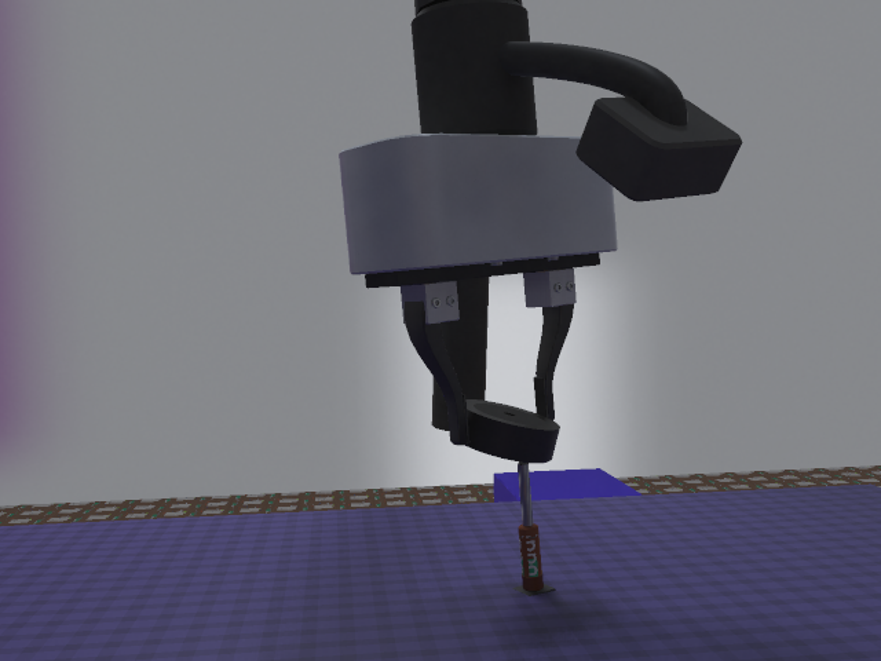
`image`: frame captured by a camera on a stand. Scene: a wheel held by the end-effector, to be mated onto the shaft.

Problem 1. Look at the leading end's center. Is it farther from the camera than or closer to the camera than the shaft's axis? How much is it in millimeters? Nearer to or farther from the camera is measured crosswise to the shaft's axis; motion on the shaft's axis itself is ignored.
Can't tell exactly from this view: probably between 6.0 mm closer and 7.0 mm farther. A closer look or another angle would help.
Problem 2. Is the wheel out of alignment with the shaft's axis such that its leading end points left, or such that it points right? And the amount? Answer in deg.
19° left
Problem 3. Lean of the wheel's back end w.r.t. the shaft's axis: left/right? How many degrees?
19° right
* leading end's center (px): [501, 446]
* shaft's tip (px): [522, 462]
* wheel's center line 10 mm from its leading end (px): [506, 425]
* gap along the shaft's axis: 8.3 mm
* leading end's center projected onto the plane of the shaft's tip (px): [503, 464]
